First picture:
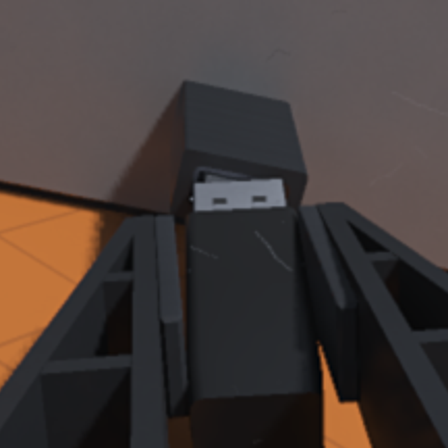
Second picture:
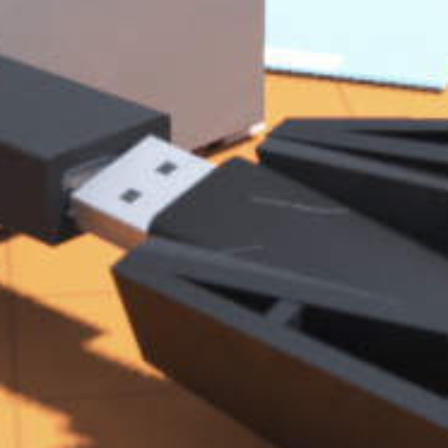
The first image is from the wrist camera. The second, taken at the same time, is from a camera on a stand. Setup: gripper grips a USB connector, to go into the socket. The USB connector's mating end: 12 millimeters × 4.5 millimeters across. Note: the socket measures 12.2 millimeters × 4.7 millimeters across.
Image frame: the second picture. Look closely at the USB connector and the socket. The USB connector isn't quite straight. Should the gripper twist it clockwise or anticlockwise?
clockwise
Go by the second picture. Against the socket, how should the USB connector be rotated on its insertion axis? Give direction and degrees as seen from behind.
Clockwise 16°
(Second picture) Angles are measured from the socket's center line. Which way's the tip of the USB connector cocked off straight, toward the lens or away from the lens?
Toward
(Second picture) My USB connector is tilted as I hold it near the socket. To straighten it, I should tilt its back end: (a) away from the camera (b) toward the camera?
b
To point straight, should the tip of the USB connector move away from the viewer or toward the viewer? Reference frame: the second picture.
away
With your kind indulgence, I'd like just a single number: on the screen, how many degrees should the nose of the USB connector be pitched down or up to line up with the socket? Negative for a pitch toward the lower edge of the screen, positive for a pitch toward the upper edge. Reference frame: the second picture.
-3°
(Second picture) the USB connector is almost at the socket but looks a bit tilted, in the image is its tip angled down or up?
its tip is angled up.
